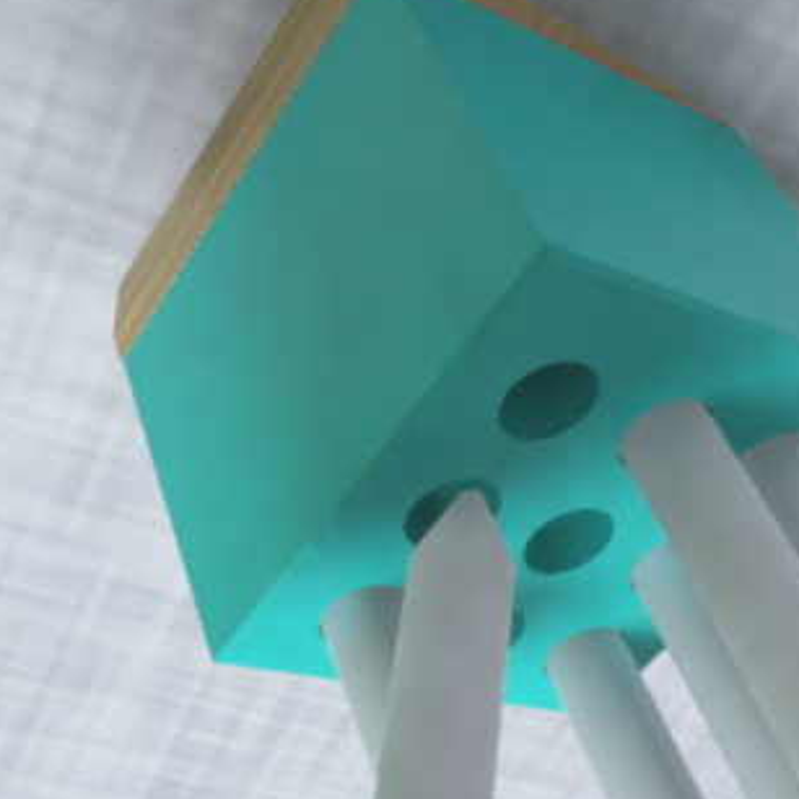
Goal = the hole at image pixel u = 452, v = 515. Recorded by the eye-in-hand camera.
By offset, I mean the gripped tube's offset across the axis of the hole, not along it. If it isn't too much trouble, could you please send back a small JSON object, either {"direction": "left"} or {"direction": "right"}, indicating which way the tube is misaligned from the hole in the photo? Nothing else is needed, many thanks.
{"direction": "right"}
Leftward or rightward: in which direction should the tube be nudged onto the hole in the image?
Leftward
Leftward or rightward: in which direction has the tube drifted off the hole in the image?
Rightward
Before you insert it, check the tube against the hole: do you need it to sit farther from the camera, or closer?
Farther
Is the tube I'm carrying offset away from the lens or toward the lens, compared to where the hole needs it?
It's offset toward the lens.
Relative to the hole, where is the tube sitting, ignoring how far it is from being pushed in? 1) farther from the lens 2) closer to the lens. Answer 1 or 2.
2
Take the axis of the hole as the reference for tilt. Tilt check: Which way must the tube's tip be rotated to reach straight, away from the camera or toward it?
The tip must be rotated 10° toward the camera.
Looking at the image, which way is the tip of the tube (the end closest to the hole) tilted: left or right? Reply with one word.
right
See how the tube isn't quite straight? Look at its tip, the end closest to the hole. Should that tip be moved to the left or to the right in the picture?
Left
